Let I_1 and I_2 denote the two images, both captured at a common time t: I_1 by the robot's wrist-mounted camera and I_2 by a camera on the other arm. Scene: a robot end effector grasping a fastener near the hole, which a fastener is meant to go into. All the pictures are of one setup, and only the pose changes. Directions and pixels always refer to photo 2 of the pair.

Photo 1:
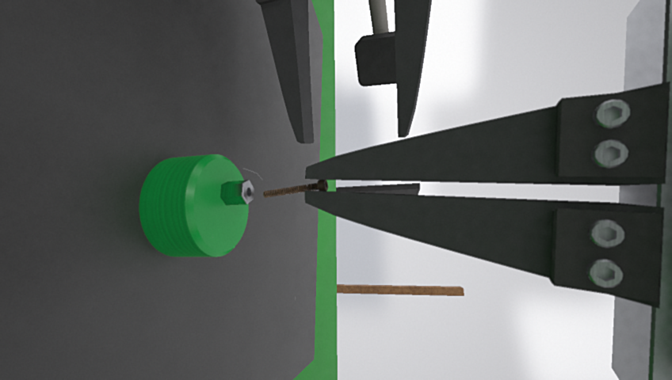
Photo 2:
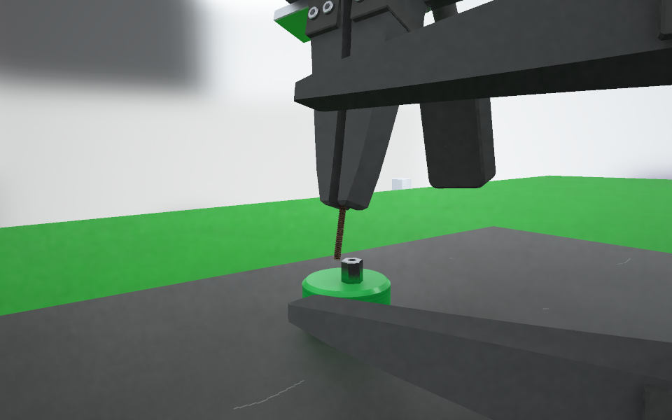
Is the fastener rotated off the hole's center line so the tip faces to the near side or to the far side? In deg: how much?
Near side, 1°
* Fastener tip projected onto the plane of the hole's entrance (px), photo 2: (336, 264)
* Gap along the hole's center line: 2.0 mm

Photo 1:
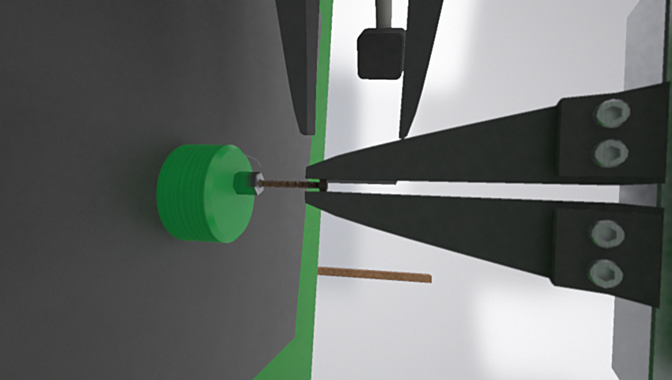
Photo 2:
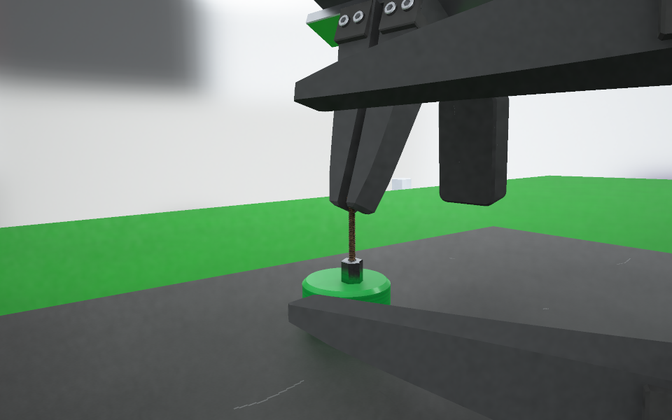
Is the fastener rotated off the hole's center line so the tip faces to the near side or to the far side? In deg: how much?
0°
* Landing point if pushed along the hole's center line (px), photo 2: (352, 260)
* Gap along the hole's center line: 0.1 mm

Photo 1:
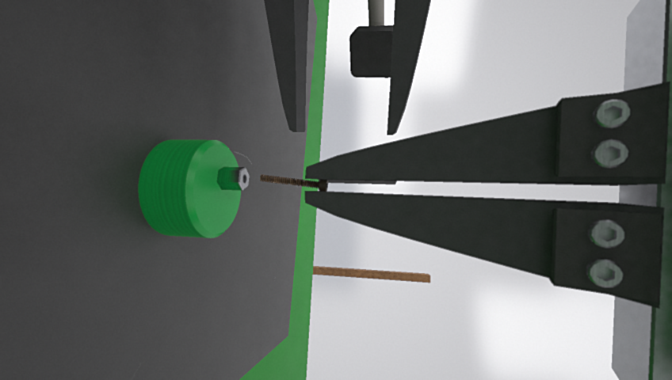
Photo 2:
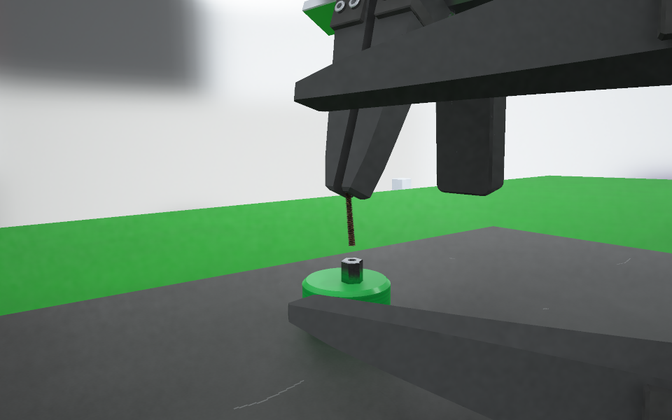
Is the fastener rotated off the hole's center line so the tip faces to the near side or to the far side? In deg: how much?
Near side, 3°
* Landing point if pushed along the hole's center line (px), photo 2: (352, 260)
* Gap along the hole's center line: 6.4 mm
